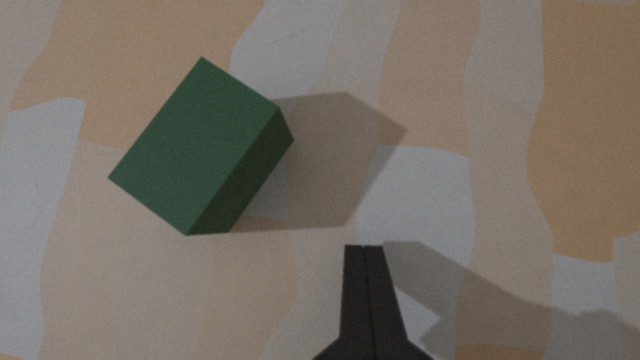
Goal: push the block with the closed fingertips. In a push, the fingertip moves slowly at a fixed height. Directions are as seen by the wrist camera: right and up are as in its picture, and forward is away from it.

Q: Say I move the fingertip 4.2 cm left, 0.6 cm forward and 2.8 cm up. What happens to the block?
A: It slides along with almost no turn.

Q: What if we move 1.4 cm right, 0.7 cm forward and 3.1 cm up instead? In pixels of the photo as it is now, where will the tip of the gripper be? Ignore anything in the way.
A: (399, 162)

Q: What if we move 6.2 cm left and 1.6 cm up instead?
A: (173, 207)

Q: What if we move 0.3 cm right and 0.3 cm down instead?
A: (370, 265)
